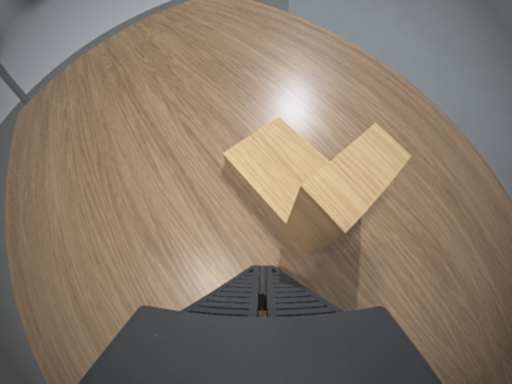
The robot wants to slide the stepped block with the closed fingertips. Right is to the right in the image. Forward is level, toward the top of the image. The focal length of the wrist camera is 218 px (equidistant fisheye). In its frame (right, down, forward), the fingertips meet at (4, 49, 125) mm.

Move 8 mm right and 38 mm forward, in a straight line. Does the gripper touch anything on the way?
Yes

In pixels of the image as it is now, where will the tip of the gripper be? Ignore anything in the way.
(275, 214)

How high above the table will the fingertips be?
16 mm

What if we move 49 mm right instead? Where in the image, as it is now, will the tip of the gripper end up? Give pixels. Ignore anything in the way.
(340, 269)

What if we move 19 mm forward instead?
(262, 243)

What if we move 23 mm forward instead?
(262, 236)
